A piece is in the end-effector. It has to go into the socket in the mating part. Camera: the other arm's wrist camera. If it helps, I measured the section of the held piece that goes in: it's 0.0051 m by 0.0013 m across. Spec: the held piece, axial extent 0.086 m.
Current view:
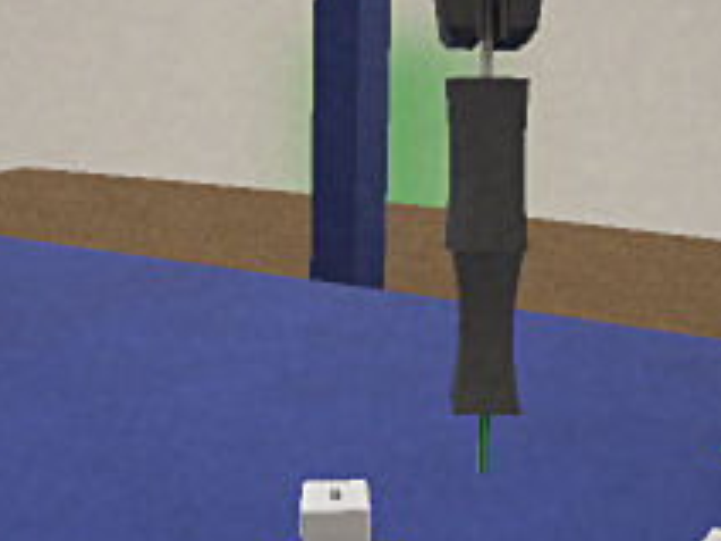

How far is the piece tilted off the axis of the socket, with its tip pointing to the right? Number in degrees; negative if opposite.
-1
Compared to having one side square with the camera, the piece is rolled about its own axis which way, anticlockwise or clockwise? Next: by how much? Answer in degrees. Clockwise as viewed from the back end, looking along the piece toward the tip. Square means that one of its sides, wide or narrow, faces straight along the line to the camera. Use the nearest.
Unclear from this view: probably between 20 deg clockwise and 25 deg anticlockwise. A closer look or another angle would help.
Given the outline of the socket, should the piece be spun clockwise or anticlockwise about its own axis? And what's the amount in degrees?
Can't tell exactly from this view: somewhere between 30 deg clockwise and 15 deg anticlockwise. A closer look or another angle would help.
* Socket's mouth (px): x=335, y=493
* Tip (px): x=482, y=470
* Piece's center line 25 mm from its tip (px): x=485, y=295
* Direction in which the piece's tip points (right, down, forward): [0.00, 0.99, 0.13]
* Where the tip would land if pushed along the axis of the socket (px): x=481, y=490
